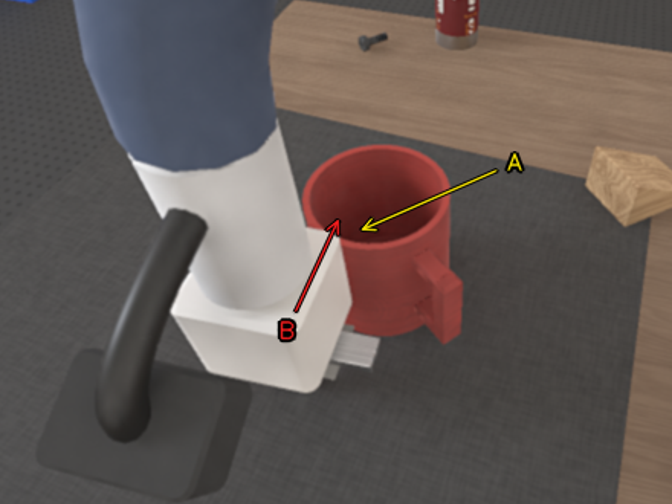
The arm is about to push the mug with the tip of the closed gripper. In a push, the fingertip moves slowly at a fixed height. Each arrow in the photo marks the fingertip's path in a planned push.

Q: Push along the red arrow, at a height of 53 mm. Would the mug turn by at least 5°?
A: Yes.
